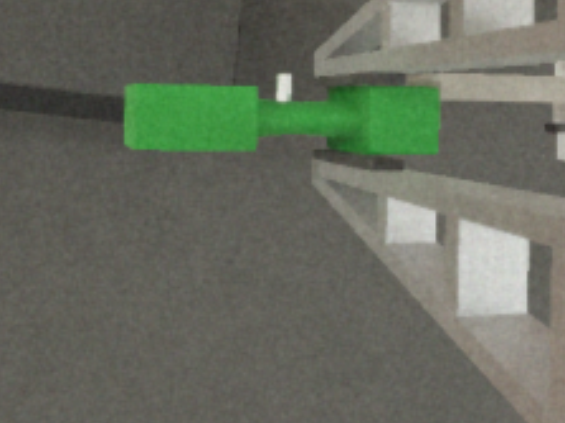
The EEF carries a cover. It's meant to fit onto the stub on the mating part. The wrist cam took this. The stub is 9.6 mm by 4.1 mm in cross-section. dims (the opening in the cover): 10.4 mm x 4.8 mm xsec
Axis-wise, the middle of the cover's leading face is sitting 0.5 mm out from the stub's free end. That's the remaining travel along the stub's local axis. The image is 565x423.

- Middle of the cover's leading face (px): [413, 119]
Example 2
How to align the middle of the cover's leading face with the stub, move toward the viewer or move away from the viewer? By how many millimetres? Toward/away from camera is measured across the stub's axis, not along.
0.4 mm toward
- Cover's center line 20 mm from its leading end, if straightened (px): [295, 118]
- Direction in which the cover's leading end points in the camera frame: [0.97, 0.02, 0.24]
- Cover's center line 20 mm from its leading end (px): [295, 118]
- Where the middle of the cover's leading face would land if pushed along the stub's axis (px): [416, 119]
